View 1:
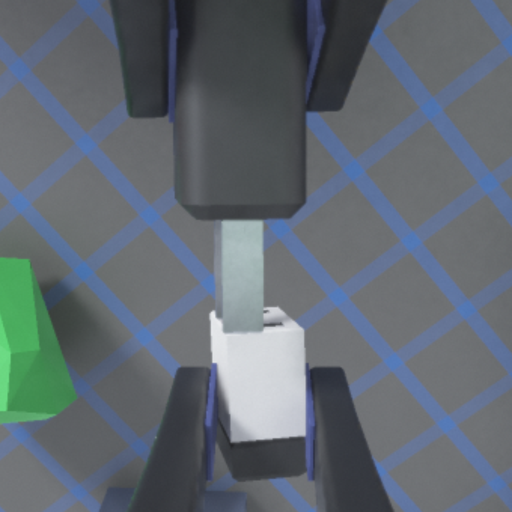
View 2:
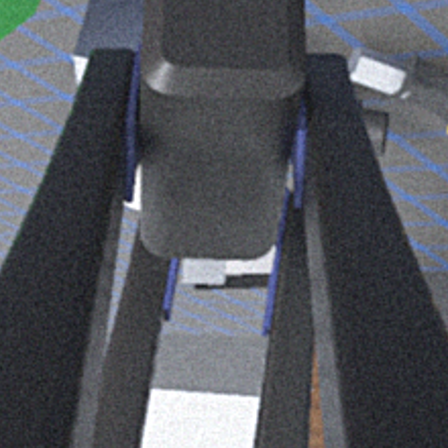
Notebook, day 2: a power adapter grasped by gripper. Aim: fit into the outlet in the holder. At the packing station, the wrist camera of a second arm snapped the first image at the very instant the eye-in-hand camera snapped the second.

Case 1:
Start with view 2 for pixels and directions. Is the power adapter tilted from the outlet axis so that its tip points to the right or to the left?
Left
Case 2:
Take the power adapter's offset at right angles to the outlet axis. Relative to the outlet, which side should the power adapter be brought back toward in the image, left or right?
Right
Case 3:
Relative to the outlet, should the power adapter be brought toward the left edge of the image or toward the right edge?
It should be brought toward the right edge.
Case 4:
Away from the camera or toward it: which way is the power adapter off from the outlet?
toward
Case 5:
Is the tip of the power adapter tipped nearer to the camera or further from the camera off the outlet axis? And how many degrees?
1° nearer
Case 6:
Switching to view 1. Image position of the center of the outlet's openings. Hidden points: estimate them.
(254, 318)
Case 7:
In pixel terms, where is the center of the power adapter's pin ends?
(238, 326)
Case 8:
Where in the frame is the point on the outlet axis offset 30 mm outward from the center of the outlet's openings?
(247, 147)
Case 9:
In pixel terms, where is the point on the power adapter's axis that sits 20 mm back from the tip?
(237, 202)
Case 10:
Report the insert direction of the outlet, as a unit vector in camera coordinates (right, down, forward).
[0.04, 0.98, 0.20]
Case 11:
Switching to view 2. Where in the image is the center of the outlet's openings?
(233, 164)
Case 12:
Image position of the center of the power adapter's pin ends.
(204, 241)
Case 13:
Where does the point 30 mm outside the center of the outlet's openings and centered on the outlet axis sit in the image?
(238, 64)
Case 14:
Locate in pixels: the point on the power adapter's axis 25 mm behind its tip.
(211, 161)
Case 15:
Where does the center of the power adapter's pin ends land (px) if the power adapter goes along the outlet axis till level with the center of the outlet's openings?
(204, 247)
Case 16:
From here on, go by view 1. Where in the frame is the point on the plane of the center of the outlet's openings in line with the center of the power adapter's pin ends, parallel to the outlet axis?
(238, 337)
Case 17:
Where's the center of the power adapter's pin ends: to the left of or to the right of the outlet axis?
Left
